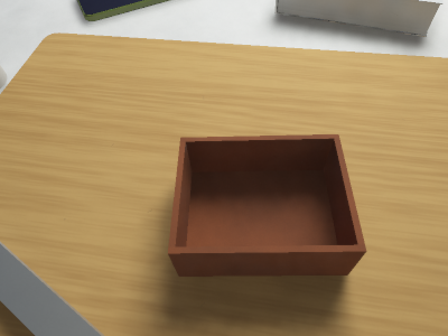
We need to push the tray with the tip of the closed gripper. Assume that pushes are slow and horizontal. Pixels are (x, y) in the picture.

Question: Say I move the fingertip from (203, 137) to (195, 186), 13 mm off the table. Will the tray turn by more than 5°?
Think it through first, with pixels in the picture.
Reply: In the picture, it goes mostly down.
The center of mass is at (260, 207).
The push's line passes left of the center of mass.
Pushing down, left of the center of mass, turns it counterclockwise.
Answer: Yes
